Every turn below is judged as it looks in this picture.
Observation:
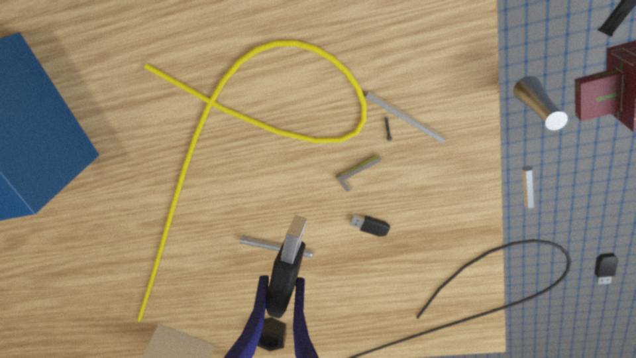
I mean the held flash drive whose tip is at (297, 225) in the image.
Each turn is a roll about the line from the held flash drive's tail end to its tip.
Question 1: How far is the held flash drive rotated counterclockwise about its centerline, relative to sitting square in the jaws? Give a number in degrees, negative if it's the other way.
-12
